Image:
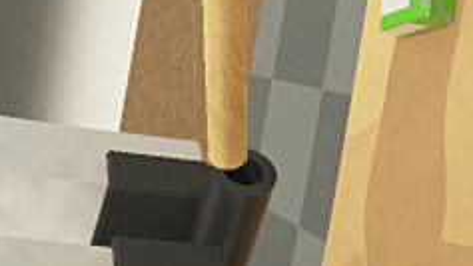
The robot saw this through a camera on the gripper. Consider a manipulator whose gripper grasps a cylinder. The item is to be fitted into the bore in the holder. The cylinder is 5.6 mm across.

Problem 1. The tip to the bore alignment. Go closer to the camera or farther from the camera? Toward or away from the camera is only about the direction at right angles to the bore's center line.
Farther

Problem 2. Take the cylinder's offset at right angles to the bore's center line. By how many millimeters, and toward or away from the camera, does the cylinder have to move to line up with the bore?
2.5 mm away from the camera.

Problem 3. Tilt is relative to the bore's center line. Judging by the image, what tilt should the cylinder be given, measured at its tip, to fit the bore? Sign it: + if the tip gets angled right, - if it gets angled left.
-12°

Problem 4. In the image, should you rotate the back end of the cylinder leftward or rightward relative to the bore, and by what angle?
Rightward, 12°
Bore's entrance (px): (243, 171)
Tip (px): (228, 159)
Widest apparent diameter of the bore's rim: 41 px
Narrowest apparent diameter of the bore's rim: 28 px
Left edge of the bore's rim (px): (223, 165)
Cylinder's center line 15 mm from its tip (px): (226, 80)
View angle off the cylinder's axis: 46°
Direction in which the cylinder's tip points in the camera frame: [0.02, 0.86, 0.51]
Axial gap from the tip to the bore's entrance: 3.7 mm
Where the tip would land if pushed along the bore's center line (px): (223, 177)
